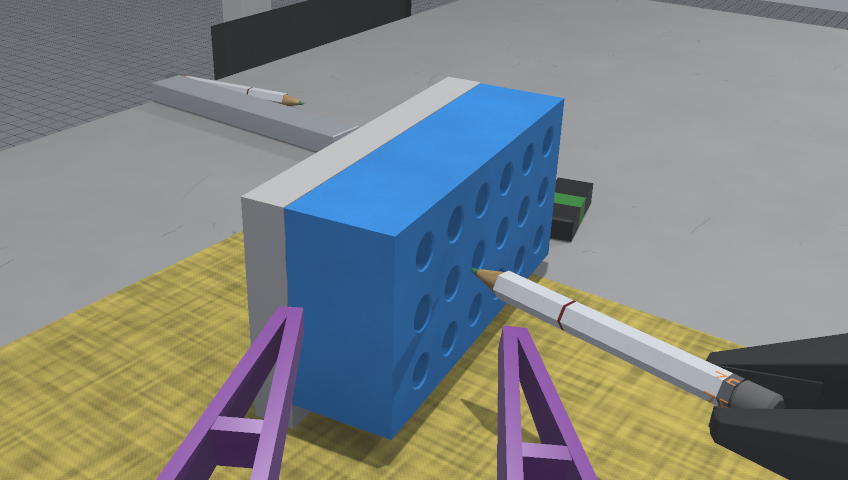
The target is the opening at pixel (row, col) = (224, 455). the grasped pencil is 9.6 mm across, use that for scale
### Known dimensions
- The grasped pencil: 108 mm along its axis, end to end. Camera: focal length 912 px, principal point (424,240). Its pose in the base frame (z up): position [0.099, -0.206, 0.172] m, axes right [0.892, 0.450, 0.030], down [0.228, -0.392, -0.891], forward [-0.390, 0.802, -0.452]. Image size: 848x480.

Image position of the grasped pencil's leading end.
(472,269)
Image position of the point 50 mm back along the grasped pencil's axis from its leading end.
(592,327)
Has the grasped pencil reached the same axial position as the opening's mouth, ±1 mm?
No
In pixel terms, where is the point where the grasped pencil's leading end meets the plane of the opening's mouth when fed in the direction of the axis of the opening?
(454,265)
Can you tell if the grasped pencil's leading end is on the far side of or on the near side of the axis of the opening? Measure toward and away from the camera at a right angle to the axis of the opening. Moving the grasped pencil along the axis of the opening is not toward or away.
Far side
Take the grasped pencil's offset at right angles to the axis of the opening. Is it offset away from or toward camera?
Away
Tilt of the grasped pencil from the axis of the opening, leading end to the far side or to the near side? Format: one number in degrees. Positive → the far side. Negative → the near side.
20.0
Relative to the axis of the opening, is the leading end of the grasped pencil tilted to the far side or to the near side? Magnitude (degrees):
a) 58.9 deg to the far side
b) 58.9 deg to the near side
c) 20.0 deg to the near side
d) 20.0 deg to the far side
d
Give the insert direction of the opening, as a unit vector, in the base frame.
[-1.00, 0.00, 0.00]
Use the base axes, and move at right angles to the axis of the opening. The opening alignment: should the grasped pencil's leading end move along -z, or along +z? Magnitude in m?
+z, 0.0150 m
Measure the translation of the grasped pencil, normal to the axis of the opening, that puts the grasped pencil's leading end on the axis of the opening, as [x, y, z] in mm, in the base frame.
[0.0, -0.3, 15.0]
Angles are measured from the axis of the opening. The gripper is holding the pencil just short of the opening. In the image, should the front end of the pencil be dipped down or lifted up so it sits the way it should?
down
